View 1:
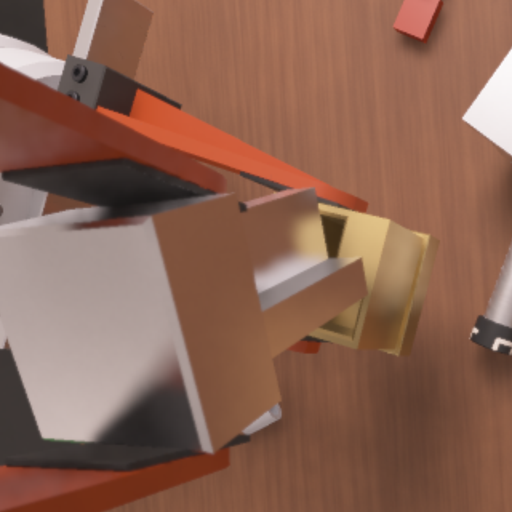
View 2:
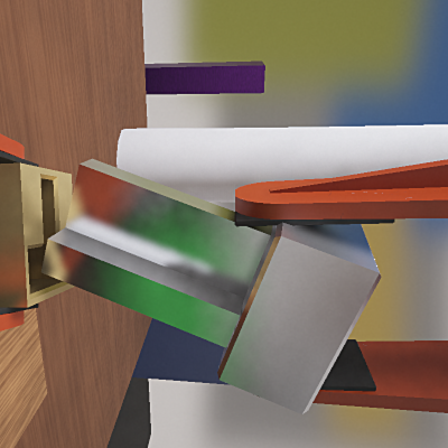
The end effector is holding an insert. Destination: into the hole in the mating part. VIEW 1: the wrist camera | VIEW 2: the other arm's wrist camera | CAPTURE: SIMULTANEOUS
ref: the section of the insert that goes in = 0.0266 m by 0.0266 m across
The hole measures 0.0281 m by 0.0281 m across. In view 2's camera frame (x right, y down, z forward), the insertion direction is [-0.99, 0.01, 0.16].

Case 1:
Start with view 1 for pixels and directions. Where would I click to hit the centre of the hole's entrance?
[314, 269]

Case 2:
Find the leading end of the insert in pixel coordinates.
[311, 243]

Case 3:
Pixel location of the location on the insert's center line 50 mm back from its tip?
[173, 304]

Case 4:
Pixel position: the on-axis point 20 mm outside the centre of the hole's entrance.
[276, 259]

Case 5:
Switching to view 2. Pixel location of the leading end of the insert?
[75, 209]

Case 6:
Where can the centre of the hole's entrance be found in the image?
[52, 233]

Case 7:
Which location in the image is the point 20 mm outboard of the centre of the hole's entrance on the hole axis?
[126, 231]

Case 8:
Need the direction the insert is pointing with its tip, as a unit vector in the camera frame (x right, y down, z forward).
[-0.92, -0.36, 0.12]

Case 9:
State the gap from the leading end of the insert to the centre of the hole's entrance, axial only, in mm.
6.3 mm

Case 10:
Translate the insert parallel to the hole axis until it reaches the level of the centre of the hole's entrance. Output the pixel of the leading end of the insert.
[51, 210]

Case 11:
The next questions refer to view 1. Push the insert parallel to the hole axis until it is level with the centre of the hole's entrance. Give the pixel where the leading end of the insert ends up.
[321, 247]

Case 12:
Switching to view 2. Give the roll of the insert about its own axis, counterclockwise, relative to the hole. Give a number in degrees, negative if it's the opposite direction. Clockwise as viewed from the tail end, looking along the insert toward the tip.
16.1

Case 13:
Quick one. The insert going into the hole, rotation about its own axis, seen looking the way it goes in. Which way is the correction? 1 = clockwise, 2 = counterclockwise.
1

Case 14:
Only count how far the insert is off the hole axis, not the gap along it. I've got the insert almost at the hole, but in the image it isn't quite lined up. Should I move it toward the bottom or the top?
bottom

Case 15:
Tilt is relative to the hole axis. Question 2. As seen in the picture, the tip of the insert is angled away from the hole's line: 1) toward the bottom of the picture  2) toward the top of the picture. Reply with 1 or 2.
2

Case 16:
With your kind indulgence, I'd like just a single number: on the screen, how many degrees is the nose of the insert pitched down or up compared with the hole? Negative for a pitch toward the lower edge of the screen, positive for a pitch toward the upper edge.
+21.8°

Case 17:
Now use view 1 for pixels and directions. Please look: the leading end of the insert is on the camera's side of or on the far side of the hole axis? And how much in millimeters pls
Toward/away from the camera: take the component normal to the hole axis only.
camera's side, 0.3 mm
